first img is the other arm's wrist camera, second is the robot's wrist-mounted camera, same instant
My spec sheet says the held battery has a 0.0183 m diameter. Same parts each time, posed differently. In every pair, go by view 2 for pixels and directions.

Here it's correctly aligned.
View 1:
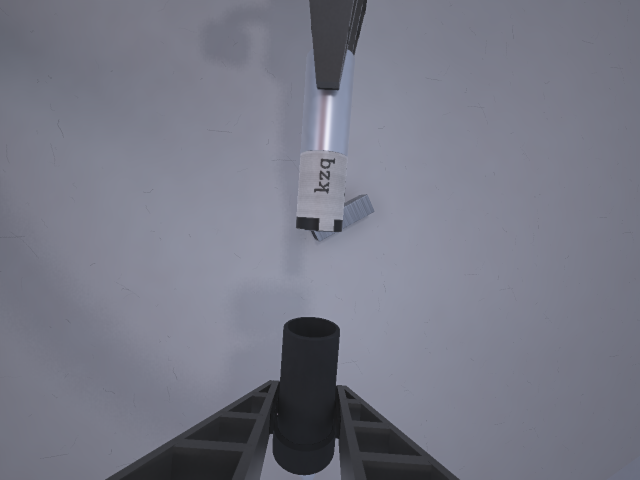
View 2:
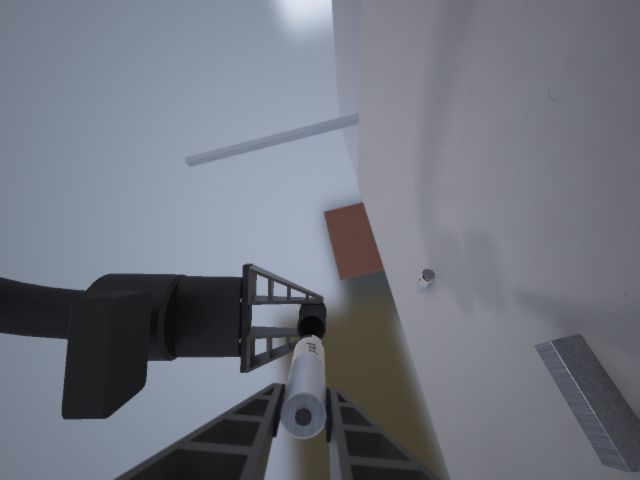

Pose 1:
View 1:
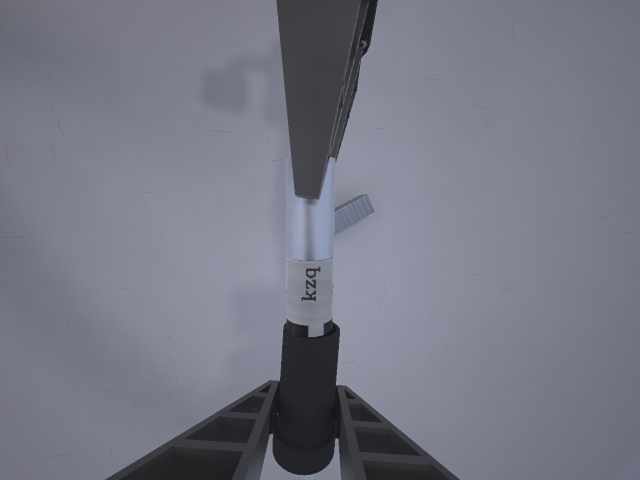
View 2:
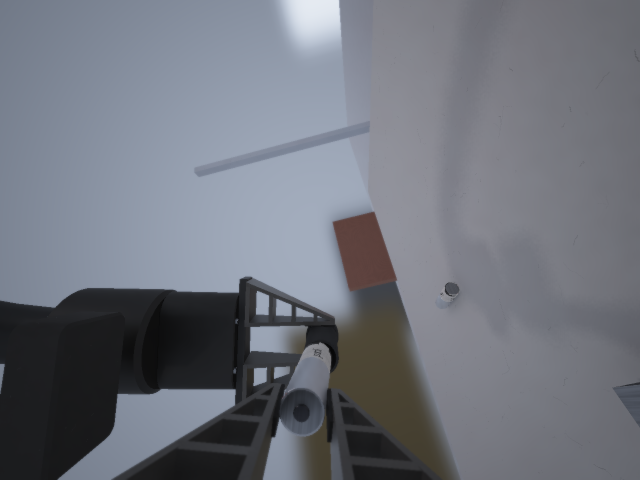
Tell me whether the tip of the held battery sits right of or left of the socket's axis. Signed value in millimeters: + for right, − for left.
-2

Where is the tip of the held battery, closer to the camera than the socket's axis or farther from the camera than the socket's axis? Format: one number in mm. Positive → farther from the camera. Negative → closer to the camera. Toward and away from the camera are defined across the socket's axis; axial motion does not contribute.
-1

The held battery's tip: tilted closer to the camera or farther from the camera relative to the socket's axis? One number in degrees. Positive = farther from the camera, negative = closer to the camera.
3

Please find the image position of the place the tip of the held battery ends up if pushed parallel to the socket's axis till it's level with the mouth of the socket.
[317, 356]

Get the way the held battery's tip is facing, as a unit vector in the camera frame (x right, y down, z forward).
[0.08, 0.10, 0.99]
